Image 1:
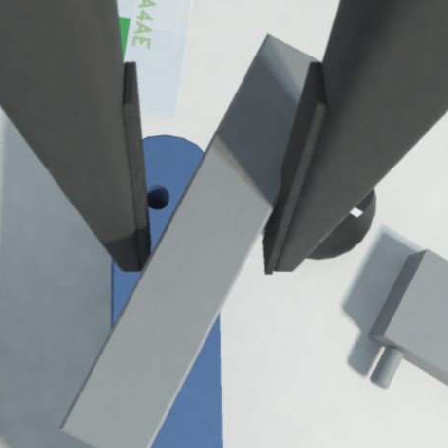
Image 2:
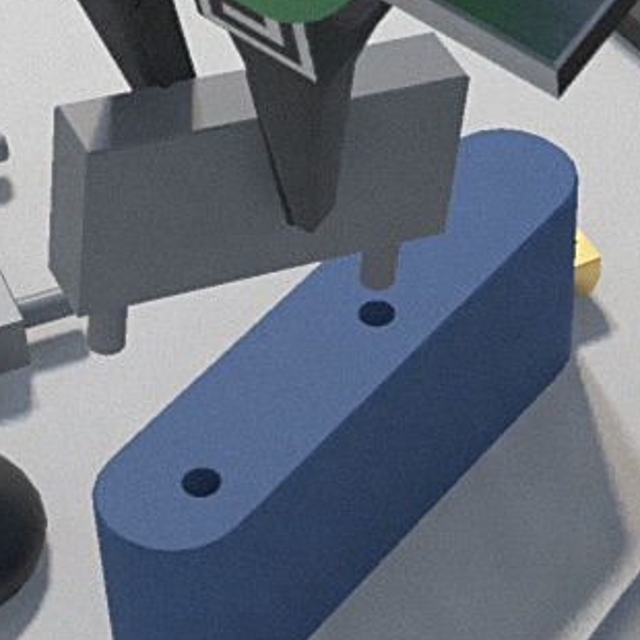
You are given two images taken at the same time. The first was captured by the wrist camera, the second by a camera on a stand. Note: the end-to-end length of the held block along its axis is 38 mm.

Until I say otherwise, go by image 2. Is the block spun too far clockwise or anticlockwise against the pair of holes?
clockwise

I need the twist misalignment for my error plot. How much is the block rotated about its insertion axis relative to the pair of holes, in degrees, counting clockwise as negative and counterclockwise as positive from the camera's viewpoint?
-27.4°

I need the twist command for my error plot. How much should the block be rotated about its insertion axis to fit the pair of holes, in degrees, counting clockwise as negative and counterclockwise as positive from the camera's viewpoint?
27.4°

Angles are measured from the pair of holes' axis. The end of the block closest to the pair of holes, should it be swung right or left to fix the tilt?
It should be swung right.

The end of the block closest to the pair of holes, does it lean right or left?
It leans left.

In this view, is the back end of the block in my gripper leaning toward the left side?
No

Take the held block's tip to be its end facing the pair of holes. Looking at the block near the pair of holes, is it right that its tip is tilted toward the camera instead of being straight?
Yes

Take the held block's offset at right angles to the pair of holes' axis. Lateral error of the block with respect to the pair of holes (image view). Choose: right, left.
Left

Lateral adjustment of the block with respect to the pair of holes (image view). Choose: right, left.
Right

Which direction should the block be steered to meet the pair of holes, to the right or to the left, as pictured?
It should be steered to the right.

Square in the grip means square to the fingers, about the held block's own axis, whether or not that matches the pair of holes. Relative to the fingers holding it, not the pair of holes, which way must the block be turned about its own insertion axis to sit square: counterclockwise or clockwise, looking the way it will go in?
Counterclockwise

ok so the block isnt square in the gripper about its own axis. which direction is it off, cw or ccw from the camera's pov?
cw

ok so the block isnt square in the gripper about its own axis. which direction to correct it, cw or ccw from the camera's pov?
ccw
